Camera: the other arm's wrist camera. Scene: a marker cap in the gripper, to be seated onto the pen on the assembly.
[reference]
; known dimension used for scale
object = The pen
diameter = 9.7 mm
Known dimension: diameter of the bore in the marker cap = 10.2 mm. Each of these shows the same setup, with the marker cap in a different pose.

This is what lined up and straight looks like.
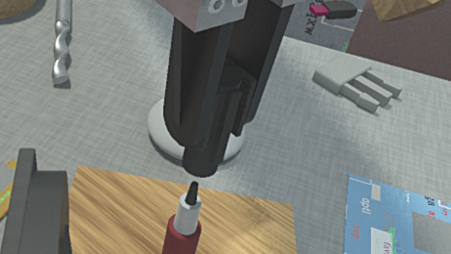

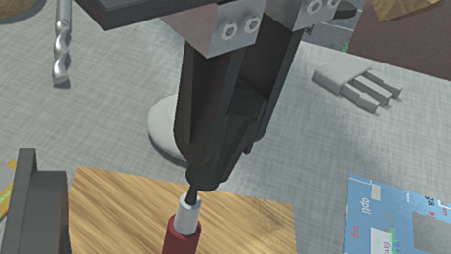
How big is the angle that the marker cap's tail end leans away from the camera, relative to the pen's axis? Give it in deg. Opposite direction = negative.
-4
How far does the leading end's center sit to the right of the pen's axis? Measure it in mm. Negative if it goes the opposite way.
+2
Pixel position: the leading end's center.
(202, 177)
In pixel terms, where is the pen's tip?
(194, 183)

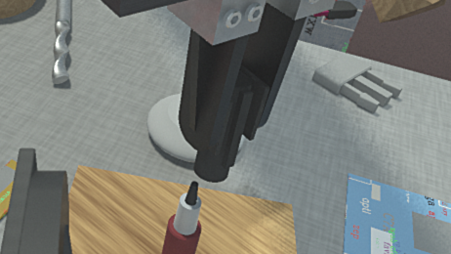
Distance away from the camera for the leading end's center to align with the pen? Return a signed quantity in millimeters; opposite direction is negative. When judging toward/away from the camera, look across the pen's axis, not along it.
-6
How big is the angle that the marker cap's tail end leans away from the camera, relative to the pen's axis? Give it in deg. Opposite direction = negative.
+7
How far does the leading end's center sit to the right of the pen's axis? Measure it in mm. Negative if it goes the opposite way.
+5
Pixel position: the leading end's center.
(210, 171)
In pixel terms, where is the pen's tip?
(194, 183)
